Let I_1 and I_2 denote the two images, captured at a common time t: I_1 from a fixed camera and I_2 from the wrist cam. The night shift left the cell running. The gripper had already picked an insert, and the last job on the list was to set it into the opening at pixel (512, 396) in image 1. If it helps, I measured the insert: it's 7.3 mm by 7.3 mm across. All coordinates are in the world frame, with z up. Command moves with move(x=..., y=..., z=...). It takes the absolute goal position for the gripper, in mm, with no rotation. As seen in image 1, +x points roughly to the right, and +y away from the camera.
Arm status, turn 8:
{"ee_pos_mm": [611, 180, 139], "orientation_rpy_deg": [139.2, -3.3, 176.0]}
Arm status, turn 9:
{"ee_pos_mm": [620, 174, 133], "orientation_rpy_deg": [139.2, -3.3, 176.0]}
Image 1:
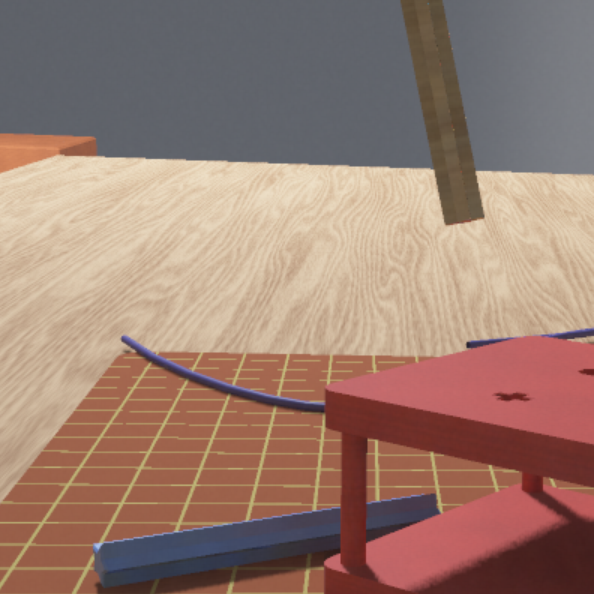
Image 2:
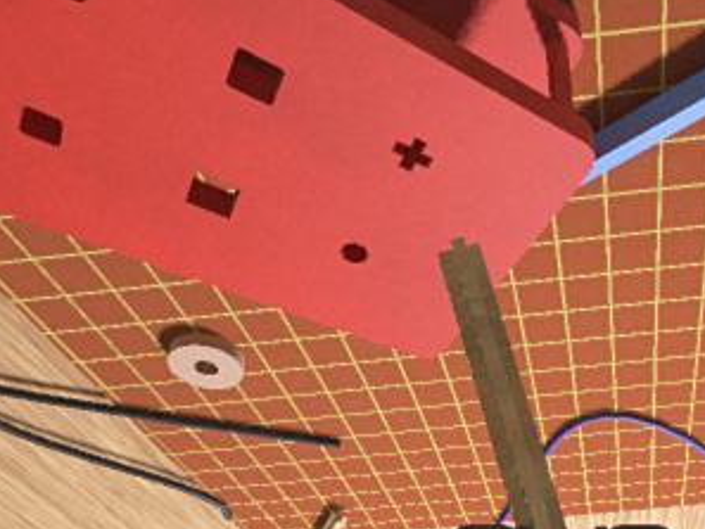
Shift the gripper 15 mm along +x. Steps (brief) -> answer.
Now at [620, 174, 133]
Move by [15, 0, 0]
x: 620 + 15 = 635
y: 174 + 0 = 174
z: 133 + 0 = 133
=> move(x=635, y=174, z=133)
